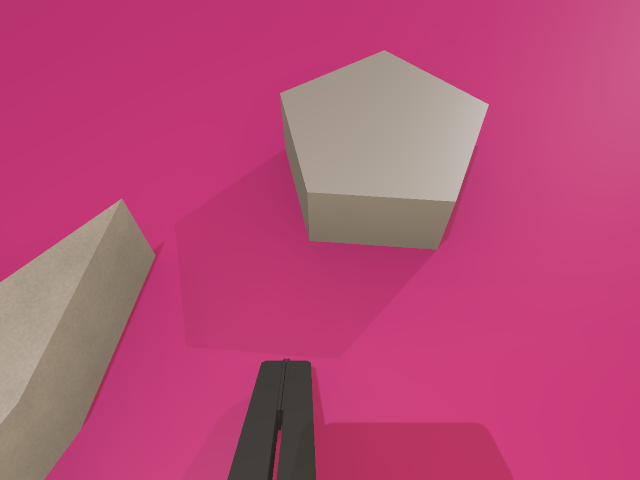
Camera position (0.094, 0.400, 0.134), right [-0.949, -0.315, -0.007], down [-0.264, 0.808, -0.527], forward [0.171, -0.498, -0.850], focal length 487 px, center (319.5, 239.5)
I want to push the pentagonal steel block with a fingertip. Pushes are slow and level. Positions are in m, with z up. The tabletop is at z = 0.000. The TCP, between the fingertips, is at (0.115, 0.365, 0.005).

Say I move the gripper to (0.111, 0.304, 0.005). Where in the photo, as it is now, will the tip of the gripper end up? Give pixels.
(363, 199)

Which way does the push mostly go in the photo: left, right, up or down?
up

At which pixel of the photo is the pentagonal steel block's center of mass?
(378, 151)

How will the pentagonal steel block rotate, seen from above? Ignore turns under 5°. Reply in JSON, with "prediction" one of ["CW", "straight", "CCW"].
{"prediction": "straight"}
